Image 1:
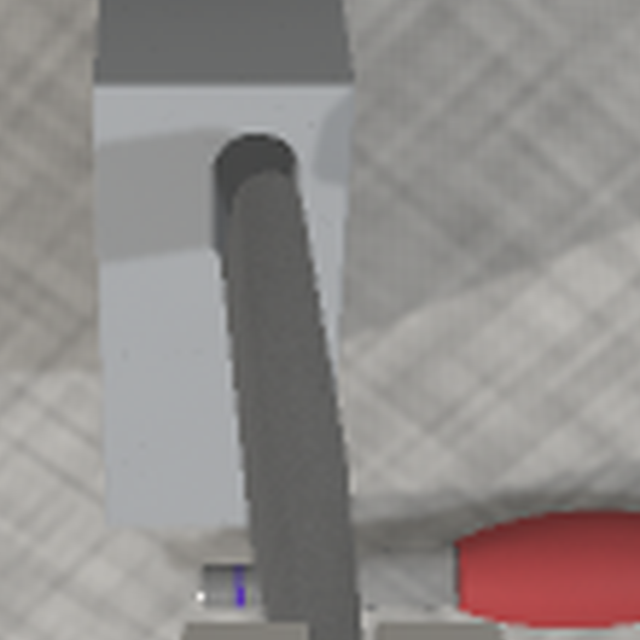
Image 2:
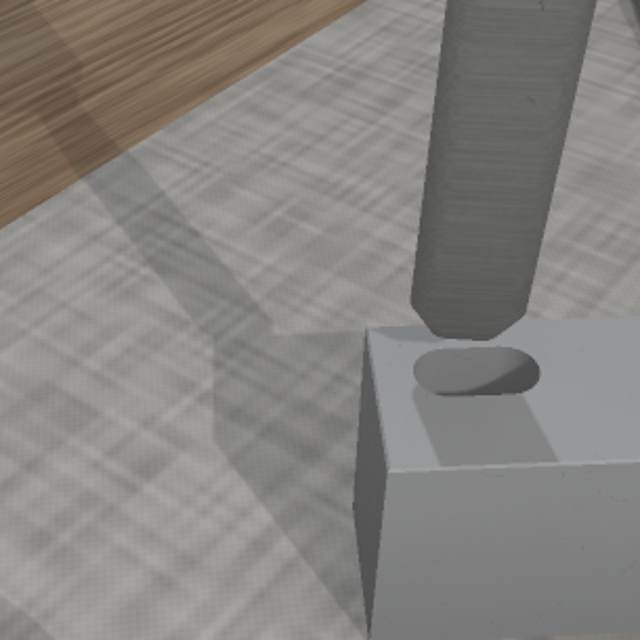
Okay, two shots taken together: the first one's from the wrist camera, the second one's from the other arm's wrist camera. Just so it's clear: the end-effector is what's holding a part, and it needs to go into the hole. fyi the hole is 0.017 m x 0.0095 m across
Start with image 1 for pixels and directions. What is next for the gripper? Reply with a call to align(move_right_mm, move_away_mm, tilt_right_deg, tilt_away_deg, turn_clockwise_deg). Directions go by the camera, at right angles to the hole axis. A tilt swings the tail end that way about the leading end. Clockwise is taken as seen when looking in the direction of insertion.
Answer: align(-0.3, 2.6, -2, -1, -9)
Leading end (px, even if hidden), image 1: x=258, y=215
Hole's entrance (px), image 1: x=255, y=204
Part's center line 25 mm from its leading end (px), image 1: x=276, y=346
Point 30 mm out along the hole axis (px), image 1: x=264, y=353
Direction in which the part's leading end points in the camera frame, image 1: [-0.04, -0.64, 0.76]
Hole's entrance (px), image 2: x=476, y=371
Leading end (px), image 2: x=463, y=329
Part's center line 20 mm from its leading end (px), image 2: x=488, y=189
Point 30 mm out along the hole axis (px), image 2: x=513, y=170
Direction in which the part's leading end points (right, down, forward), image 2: [0.00, 0.66, 0.75]
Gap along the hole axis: 7 mm
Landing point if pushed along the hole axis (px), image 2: x=456, y=371
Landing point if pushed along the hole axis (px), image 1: x=256, y=182
